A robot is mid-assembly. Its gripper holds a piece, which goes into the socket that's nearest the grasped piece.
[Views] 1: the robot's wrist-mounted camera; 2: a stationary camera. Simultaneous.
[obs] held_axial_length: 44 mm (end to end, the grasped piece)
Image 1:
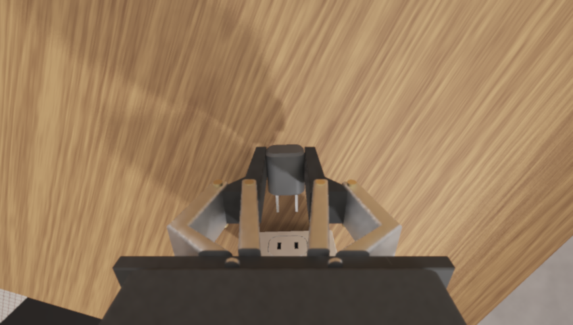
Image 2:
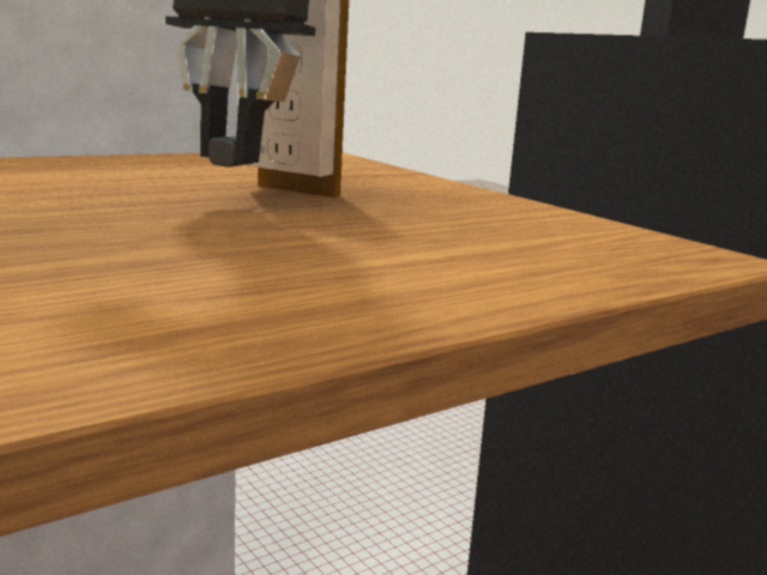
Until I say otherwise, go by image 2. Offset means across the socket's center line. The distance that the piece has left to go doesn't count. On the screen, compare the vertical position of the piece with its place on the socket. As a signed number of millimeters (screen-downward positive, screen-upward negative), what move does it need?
+3.2 mm

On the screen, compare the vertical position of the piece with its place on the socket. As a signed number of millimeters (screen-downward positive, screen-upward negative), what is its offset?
-3.2 mm
